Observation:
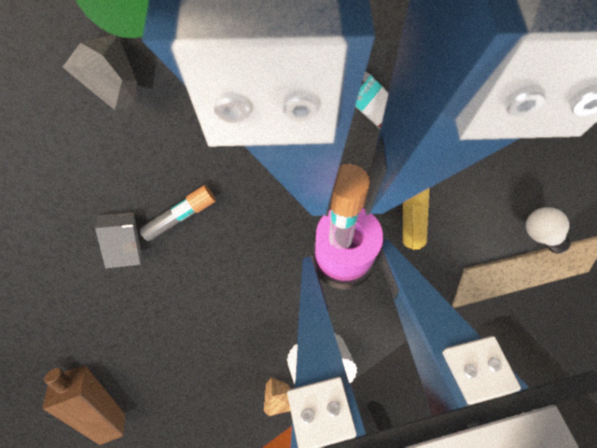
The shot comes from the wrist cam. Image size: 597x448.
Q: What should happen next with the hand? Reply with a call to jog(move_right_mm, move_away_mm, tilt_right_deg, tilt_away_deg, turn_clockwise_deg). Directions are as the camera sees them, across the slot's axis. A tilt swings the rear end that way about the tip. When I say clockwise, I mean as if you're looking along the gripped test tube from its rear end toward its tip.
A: jog(2.7, 4.7, 1, 1, 0)
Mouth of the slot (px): (349, 234)
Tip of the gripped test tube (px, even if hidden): (340, 239)
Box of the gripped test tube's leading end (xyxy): [330, 229, 350, 249]
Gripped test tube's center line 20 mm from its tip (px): (344, 216)
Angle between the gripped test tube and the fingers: 3°
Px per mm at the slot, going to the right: 2.7
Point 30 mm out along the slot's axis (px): (359, 197)
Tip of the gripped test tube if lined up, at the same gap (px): (351, 229)
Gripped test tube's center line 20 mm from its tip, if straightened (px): (345, 215)
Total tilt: 2°
